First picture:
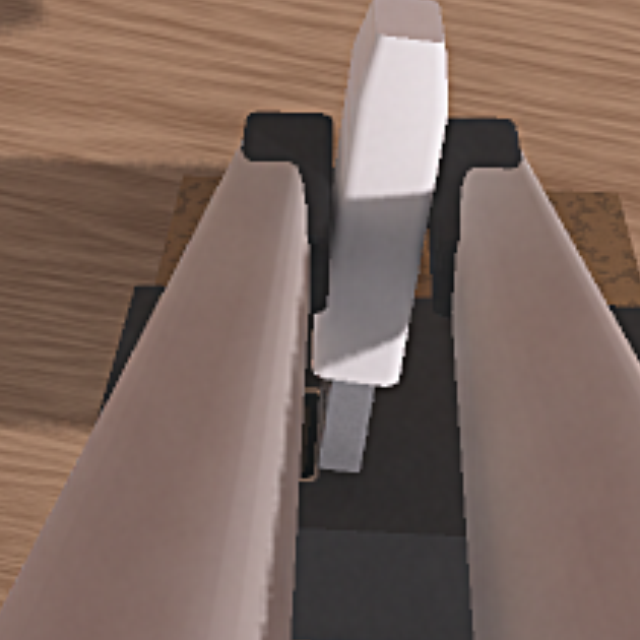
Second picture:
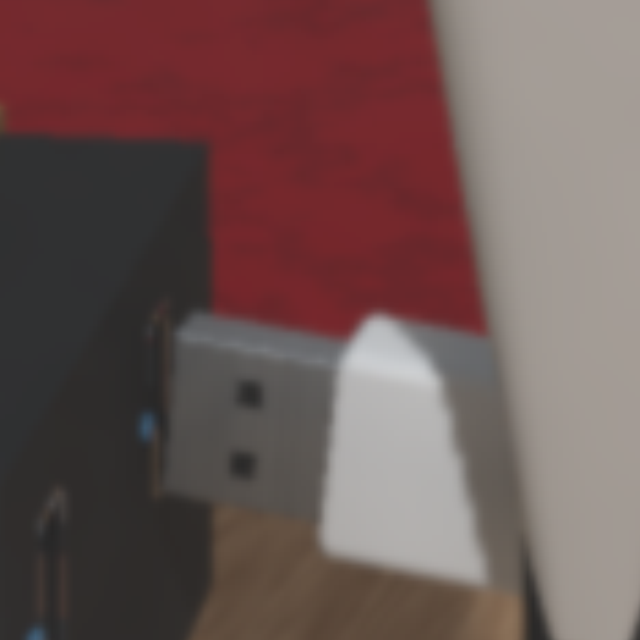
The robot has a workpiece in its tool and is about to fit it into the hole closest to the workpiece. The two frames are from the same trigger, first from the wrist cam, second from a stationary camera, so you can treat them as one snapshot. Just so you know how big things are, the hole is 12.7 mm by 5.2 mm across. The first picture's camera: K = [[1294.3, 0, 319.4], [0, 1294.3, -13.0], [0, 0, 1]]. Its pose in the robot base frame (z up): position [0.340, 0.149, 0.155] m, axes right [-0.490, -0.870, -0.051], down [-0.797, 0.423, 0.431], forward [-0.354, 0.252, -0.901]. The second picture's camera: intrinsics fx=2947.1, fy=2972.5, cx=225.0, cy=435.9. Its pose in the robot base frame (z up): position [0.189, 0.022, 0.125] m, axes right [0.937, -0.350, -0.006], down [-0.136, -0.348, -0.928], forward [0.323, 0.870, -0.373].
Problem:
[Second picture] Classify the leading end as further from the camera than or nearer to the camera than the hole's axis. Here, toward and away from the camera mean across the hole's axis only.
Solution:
Nearer
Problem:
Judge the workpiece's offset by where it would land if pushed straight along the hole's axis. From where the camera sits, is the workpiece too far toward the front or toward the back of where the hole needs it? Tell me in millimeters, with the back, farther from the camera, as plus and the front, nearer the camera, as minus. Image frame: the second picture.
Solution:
-5 mm
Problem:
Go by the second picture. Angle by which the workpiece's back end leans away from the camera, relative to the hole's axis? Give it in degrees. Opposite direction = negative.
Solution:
-4.0
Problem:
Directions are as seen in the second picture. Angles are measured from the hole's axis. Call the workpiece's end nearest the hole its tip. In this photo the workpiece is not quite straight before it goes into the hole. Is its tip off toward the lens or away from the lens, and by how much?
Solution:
Away from the lens, 4.0°
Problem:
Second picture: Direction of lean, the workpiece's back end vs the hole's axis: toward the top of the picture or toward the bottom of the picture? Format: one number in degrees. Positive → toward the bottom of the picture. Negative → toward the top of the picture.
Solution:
7.7
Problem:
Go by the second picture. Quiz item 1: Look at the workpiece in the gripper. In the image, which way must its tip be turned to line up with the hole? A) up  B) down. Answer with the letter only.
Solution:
B
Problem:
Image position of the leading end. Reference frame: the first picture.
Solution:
[338, 433]
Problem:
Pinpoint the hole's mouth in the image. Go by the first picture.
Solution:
[293, 432]
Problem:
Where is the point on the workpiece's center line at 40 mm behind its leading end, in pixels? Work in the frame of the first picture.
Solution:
[395, 95]
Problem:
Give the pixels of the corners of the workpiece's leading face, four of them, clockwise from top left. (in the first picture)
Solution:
[319, 394], [359, 399], [359, 475], [316, 469]
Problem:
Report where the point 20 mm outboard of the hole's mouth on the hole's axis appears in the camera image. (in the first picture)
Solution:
[294, 285]
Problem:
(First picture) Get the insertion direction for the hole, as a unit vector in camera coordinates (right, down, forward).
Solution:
[-0.01, 0.90, 0.43]
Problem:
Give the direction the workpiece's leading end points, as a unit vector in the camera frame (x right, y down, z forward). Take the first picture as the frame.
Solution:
[-0.13, 0.93, 0.34]
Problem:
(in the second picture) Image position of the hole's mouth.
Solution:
[160, 400]
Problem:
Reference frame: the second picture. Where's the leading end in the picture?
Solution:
[176, 402]
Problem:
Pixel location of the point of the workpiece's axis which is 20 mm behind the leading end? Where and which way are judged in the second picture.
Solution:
[457, 457]
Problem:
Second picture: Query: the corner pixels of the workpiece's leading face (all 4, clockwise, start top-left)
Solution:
[192, 310], [179, 468], [160, 493], [173, 332]
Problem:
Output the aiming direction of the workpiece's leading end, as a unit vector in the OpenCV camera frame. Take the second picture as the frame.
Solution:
[-0.96, -0.19, 0.22]
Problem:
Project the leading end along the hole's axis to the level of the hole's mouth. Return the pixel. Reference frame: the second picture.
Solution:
[146, 400]
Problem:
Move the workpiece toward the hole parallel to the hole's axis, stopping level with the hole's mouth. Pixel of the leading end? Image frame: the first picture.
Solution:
[338, 448]
